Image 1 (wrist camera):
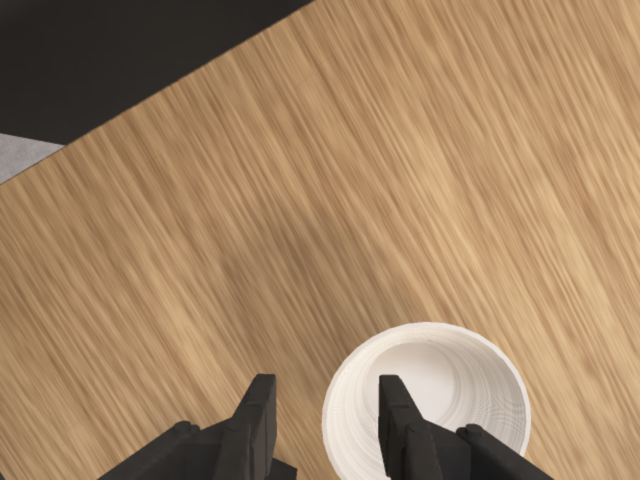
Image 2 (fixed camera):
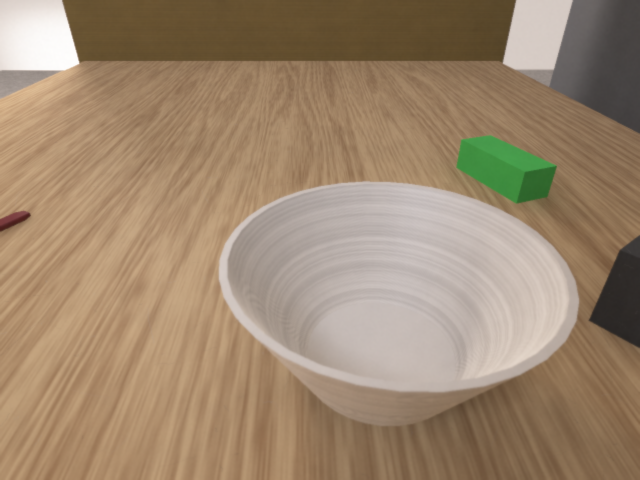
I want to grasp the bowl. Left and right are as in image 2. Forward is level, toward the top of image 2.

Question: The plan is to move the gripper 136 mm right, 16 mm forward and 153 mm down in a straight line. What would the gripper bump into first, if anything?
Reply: Nothing
